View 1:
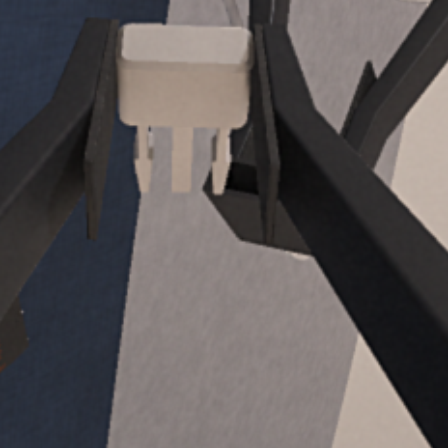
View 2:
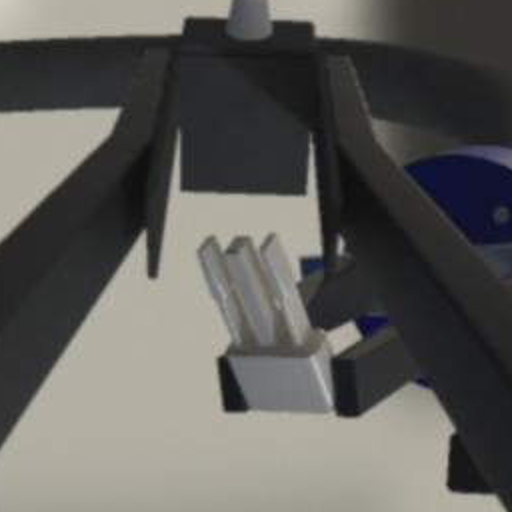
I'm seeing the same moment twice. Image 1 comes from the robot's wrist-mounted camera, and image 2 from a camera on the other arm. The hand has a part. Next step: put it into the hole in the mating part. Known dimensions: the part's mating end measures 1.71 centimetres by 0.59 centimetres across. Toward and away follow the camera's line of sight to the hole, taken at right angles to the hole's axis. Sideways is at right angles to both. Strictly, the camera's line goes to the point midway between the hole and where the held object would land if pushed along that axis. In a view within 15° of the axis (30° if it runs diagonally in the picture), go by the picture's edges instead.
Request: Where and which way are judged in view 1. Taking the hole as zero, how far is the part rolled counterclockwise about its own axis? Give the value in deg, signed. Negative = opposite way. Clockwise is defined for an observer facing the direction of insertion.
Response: 22.2
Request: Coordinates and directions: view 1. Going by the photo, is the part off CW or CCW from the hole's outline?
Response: It's off 22.2° CCW.
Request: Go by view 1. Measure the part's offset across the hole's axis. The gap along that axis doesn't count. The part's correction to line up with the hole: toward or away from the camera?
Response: Away
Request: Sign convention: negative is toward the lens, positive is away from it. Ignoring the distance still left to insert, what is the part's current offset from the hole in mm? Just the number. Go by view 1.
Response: -7.8
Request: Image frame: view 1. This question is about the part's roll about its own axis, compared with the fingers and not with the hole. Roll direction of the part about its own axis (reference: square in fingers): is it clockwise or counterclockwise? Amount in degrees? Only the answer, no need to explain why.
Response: 0.0 degrees
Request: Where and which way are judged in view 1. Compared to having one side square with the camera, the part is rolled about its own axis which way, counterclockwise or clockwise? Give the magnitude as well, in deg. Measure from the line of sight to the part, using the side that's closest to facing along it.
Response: 0.0 degrees
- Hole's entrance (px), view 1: [251, 179]
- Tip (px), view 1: [181, 179]
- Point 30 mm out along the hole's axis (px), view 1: [205, 105]
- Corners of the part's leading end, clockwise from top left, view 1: [141, 164], [222, 167], [222, 194], [139, 191]
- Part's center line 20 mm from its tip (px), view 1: [182, 121]
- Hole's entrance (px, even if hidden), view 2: [244, 178]
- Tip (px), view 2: [236, 242]
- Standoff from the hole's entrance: 25.0 mm
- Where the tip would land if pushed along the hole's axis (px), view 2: [238, 133]
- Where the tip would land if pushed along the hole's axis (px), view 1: [223, 235]
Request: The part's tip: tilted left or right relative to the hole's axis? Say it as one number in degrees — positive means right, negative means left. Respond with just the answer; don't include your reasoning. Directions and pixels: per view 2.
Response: -19.4
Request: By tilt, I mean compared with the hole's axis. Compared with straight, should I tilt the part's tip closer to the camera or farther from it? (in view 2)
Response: Closer to the camera.
